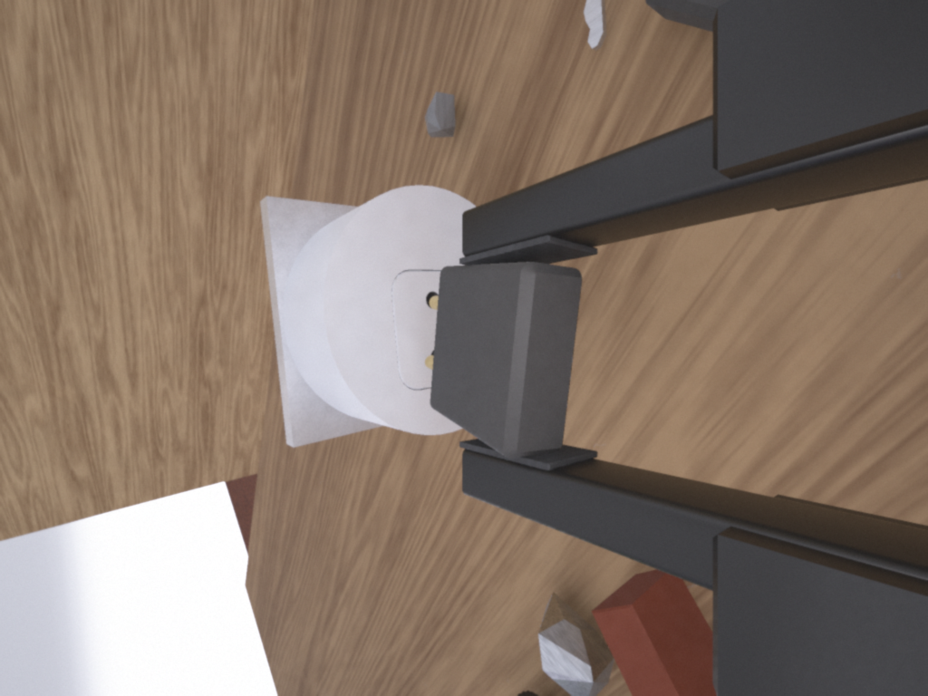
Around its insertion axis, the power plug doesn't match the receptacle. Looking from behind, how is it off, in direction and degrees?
Clockwise by 6°

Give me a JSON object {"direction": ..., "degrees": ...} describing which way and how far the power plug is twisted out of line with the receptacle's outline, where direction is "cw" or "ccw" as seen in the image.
{"direction": "cw", "degrees": 6}

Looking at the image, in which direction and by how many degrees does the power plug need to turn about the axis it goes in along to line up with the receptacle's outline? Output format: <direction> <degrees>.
counterclockwise 6

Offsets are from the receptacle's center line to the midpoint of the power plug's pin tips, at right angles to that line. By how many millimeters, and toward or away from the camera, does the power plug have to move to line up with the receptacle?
4.1 mm away from the camera.

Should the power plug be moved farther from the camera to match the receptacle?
Yes

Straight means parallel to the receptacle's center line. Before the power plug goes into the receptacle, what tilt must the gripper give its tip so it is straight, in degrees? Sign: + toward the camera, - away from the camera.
+12°

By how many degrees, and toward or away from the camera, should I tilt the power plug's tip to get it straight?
12 degrees, toward the camera.

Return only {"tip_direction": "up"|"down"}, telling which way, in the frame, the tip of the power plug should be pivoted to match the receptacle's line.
{"tip_direction": "down"}

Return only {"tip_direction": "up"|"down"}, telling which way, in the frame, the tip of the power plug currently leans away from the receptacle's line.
{"tip_direction": "up"}

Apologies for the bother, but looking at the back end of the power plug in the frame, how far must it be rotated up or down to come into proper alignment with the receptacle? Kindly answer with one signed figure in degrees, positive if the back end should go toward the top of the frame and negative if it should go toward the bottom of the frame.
+7°

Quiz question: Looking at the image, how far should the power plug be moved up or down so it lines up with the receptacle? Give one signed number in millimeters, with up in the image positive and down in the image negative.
+1.2 mm

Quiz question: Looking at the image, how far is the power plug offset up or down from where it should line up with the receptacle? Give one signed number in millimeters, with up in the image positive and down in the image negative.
-1.2 mm

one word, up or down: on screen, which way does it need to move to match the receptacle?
up
